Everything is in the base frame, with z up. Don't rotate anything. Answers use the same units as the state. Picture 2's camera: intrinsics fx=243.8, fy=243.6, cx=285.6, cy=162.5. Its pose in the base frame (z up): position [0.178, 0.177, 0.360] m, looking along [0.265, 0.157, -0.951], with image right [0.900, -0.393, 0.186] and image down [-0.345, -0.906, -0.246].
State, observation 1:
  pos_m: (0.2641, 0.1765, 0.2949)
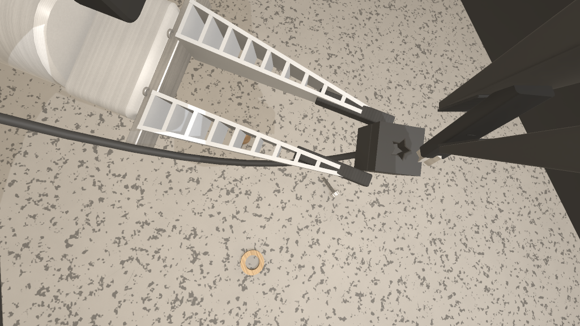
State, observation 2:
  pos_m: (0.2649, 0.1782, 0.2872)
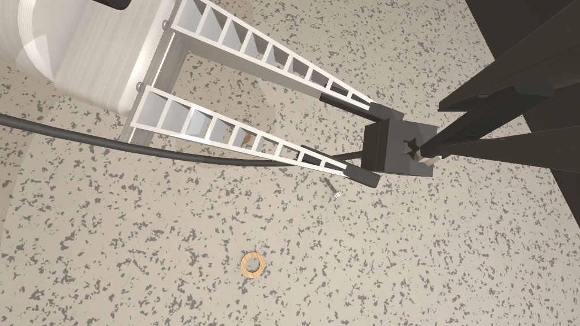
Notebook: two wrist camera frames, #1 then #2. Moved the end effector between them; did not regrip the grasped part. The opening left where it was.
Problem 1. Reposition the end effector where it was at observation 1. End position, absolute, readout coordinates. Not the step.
(0.2641, 0.1765, 0.2949)
